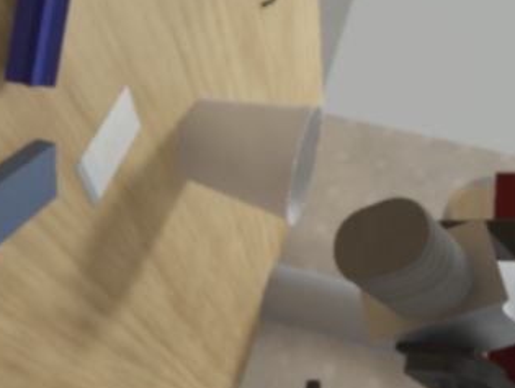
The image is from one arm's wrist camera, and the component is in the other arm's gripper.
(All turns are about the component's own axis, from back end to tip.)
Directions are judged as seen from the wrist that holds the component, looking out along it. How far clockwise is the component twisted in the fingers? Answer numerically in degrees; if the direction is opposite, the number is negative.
+20

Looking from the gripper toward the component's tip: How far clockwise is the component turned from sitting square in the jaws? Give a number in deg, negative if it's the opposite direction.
+20

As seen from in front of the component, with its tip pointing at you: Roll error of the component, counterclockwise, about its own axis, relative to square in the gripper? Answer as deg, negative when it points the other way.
+20
